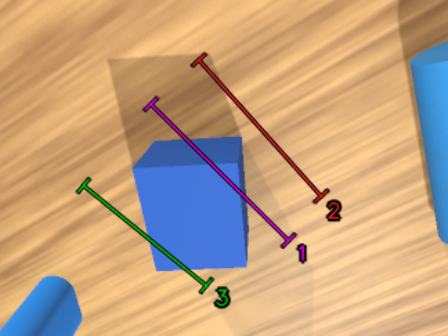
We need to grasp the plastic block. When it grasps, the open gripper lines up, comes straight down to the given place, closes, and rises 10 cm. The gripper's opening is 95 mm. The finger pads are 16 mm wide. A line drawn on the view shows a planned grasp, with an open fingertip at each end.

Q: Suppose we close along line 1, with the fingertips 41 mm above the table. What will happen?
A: It slips out as the fingers close.
